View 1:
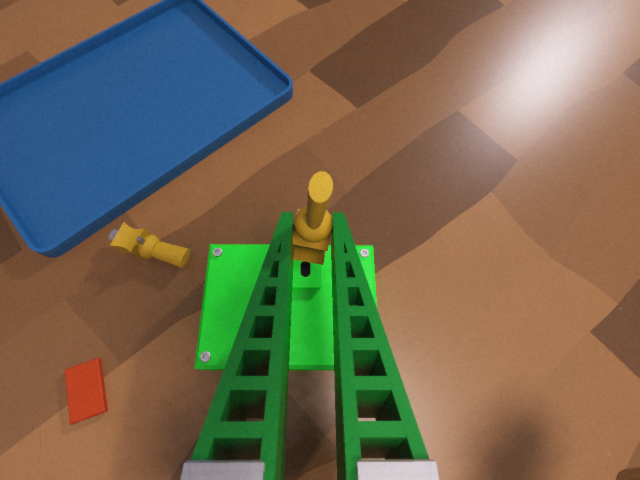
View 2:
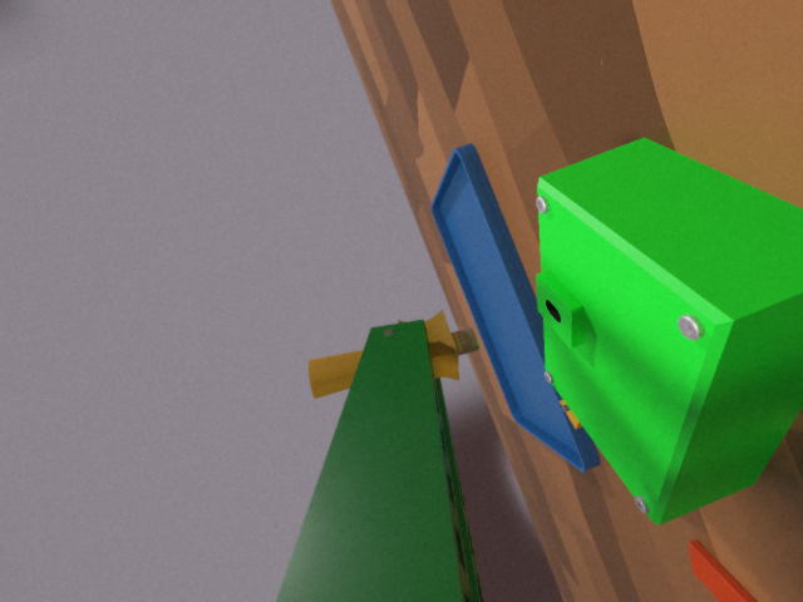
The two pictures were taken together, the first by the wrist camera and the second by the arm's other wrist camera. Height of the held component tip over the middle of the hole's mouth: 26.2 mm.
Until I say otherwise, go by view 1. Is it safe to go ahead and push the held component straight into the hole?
Not yet. Swing the held component's back end 6° left and 5° toward the camera, pivoting on its tip. Turn it 9° counterclockwise, as seen from its back end. Move the held component 1.5 mm left. Then slide it straight in.

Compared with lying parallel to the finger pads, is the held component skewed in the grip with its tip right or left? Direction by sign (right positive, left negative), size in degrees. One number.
-5

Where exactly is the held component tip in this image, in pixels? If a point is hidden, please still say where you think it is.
x=307, y=252

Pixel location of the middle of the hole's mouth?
x=305, y=268

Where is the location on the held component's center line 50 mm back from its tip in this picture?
x=320, y=188

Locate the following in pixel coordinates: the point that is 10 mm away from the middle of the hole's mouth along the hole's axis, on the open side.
x=305, y=262

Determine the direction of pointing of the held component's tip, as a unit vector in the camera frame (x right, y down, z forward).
[-0.11, 0.46, 0.88]

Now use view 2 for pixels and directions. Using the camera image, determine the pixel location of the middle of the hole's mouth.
x=553, y=311

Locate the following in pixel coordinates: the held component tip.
x=475, y=338

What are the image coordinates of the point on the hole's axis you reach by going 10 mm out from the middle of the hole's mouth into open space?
x=523, y=322

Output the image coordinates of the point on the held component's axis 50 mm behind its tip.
x=315, y=378

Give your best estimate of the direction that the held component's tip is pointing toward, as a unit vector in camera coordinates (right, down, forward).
[0.97, -0.23, 0.04]

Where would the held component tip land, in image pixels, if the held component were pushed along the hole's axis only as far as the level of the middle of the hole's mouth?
x=553, y=307

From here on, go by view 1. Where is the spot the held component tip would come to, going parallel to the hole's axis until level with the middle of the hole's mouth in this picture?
x=308, y=269
